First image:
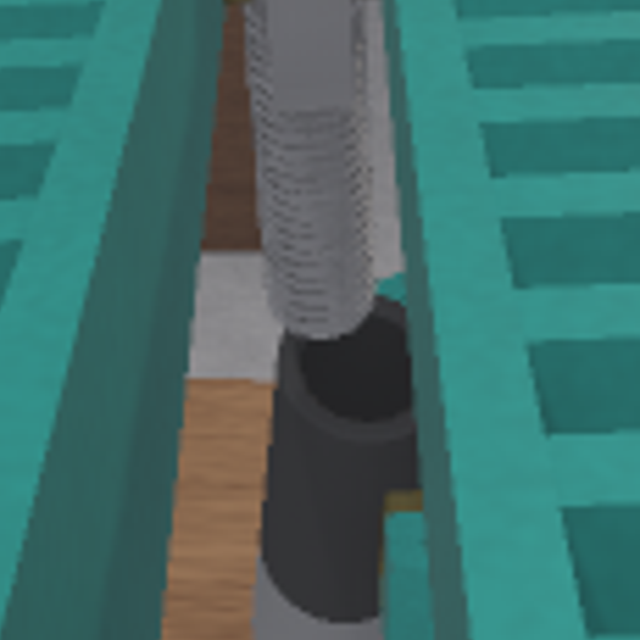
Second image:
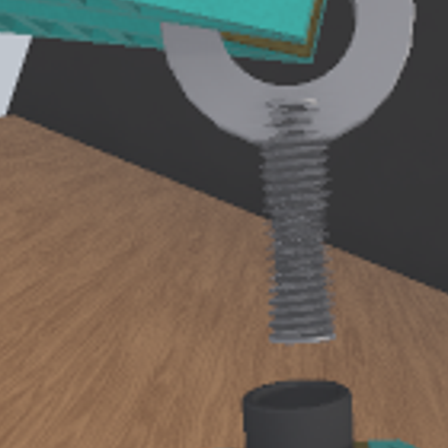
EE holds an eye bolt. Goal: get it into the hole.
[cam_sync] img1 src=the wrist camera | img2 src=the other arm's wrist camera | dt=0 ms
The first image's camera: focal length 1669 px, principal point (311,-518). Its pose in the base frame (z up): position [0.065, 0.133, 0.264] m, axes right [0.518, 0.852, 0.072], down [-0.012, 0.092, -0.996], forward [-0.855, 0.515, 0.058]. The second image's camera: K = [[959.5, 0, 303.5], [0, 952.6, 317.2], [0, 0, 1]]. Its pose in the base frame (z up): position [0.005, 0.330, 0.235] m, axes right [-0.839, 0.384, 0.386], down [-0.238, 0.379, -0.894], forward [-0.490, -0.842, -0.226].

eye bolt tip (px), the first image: (321,294)
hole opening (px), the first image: (363,360)
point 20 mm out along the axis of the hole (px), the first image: (384,192)
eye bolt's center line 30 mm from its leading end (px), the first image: (304,24)
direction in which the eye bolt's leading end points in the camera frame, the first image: [0.05, 0.92, 0.39]
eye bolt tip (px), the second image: (302,340)
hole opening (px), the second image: (296,393)
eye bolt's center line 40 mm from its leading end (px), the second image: (288,54)
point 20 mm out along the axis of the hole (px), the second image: (286,251)
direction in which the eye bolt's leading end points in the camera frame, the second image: [0.05, 1.00, 0.08]
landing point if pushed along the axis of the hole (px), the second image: (305,384)
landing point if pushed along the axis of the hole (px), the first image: (315,347)
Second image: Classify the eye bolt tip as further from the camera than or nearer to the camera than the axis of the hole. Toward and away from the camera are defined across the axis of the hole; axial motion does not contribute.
further
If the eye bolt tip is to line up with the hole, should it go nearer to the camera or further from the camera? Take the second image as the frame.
nearer
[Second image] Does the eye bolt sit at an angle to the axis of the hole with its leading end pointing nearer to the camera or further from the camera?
nearer
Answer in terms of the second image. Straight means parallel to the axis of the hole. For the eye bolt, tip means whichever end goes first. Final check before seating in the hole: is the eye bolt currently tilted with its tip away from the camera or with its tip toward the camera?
It is tilted with its tip 7.2° toward the camera.
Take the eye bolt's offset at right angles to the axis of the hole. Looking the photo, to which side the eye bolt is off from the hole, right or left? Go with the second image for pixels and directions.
Right
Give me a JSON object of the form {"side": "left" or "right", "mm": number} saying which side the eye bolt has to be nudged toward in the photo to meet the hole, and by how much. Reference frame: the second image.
{"side": "left", "mm": 1.4}
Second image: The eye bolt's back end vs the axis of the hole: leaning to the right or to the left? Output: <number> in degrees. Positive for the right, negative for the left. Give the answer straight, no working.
1.1
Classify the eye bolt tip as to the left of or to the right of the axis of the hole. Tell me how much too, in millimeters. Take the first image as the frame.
left, 4.3 mm
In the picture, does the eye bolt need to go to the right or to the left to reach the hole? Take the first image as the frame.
It needs to go to the right.
